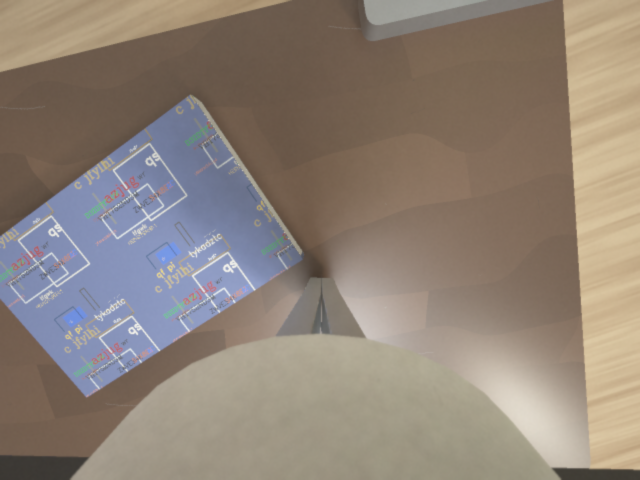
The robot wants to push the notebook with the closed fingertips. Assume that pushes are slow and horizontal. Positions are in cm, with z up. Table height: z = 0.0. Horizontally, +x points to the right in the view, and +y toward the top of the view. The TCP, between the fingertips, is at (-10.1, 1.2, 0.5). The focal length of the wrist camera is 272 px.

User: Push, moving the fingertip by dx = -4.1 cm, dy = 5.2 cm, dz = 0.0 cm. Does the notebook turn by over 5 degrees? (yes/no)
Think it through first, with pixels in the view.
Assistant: The push goes from (321, 295) to (239, 195).
In the view, it goes mostly up.
The center of mass is at (141, 257).
The push's line passes right of the center of mass.
Pushing up, right of the center of mass, turns it counterclockwise.
Answer: yes

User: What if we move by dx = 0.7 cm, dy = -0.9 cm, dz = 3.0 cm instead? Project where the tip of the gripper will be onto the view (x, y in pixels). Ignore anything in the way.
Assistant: (336, 340)

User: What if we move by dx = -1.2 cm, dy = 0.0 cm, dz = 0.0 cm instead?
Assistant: (299, 295)

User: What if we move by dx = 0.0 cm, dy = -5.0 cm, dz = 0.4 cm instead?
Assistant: (321, 385)
